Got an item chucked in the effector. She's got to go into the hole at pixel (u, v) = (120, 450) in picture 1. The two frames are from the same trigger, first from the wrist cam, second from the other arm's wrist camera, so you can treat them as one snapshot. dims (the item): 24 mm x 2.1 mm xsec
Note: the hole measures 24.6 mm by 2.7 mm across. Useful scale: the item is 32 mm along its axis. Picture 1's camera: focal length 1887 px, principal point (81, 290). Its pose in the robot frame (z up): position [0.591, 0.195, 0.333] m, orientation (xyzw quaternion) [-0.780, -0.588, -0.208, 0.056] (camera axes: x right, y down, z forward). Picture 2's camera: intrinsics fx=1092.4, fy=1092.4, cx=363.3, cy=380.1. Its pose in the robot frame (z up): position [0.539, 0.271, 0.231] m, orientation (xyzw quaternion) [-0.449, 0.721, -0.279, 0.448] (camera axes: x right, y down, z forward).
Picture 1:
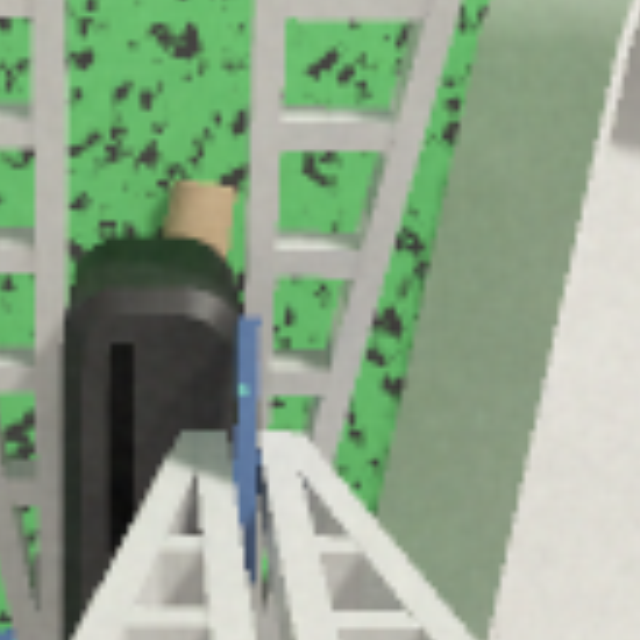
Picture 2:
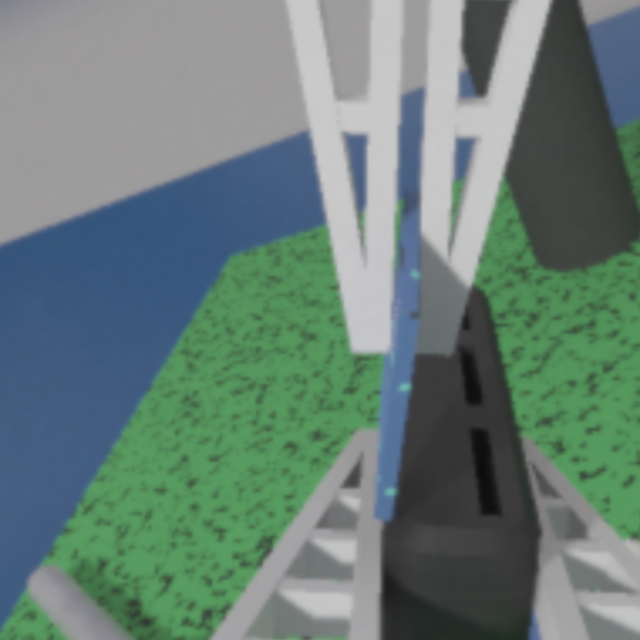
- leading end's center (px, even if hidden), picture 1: (245, 434)
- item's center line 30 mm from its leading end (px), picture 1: (246, 448)
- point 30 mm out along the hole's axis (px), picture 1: (115, 563)
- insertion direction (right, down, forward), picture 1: [0.04, -0.27, 0.96]
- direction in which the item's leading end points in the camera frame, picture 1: [0.09, 0.03, 1.00]
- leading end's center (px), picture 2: (385, 451)
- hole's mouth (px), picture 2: (484, 468)
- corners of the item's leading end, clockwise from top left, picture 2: (380, 389), (396, 390), (391, 521), (373, 520)
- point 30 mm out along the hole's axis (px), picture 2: (503, 252)
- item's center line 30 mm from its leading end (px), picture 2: (409, 261)
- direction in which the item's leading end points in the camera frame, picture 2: [-0.08, 0.75, 0.66]
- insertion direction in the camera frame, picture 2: [-0.03, 0.92, 0.40]
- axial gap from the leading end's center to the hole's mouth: 3.8 mm
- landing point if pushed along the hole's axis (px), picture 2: (384, 476)
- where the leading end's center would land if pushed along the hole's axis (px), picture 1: (244, 422)

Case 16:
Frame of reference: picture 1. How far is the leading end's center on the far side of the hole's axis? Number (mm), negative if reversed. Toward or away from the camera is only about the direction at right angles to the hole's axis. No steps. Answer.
-2.7

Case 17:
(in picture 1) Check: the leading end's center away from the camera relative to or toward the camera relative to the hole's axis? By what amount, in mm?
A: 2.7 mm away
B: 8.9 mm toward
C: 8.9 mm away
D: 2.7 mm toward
D

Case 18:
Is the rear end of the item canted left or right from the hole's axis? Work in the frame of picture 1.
left

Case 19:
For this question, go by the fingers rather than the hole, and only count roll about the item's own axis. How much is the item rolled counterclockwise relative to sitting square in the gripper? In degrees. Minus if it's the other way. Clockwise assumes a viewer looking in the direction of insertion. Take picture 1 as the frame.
-1

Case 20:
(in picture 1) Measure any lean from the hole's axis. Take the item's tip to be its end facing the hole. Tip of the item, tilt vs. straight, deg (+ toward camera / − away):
-18°

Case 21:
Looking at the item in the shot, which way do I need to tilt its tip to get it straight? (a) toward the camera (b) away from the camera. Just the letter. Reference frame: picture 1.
a

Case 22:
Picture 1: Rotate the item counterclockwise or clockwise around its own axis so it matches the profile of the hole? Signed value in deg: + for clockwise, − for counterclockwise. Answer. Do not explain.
0

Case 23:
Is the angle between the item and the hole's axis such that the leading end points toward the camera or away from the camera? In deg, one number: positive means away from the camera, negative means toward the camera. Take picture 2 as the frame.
+17
